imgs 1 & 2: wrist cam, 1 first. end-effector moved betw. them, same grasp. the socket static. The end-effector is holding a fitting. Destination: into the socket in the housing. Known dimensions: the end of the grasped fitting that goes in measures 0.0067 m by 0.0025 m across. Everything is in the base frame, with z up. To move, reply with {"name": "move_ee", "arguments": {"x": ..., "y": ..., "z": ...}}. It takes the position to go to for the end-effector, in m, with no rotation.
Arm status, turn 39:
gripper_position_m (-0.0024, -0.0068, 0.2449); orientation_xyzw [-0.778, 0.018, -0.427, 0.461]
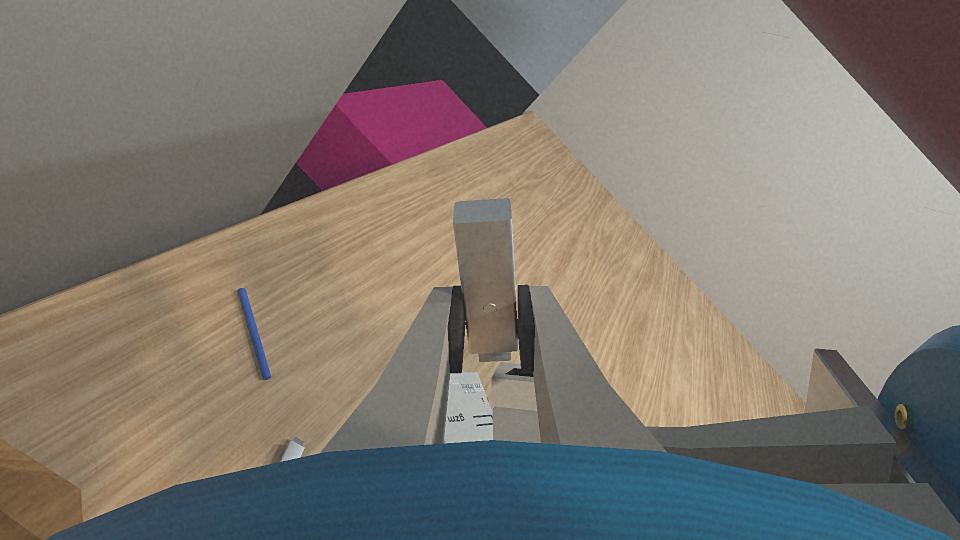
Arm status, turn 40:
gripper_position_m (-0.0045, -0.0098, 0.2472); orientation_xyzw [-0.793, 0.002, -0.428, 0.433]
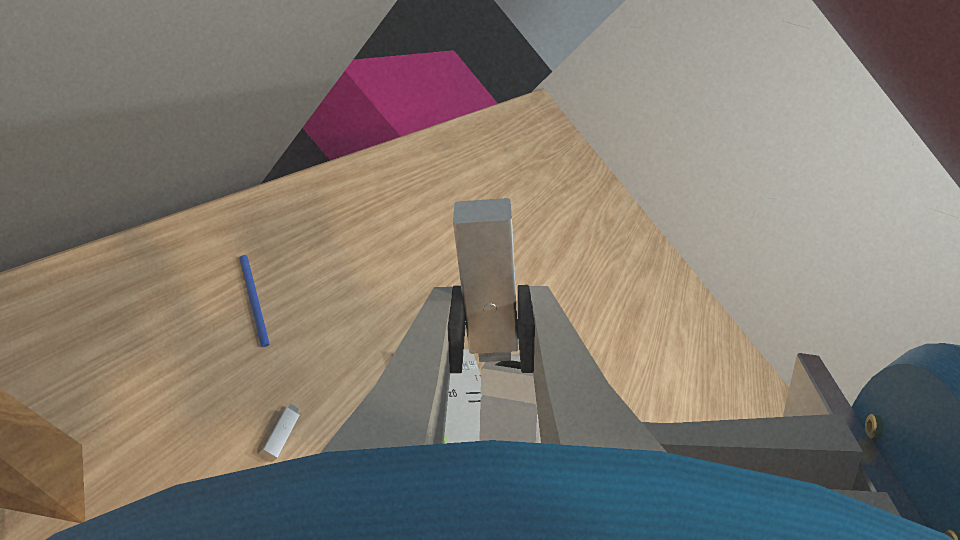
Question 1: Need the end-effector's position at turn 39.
(-0.0024, -0.0068, 0.2449)
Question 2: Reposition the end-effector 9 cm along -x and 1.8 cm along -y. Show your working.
Now at (-0.0045, -0.0098, 0.2472)
Move by (-0.0900, -0.0180, 0.0000)
x: -0.0045 - 0.0900 = -0.0945
y: -0.0098 - 0.0180 = -0.0278
z: 0.2472 + 0.0000 = 0.2472
Answer: {"name": "move_ee", "arguments": {"x": -0.0945, "y": -0.0278, "z": 0.2472}}
